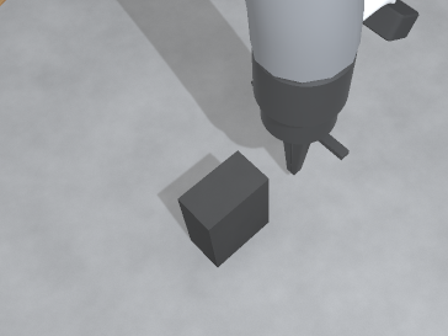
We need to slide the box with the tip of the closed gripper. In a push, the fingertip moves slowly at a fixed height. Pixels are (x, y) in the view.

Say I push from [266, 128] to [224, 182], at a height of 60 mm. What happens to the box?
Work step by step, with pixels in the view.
In the view, it goes mostly down.
The center of mass is at [227, 211]. Projected to the push's height, it's at [225, 201].
The push's line passes left of the center of mass.
Pushing down, left of the center of mass, turns it counterclockwise.
Answer: It slides, and turns counterclockwise by about 10° (seen from above).
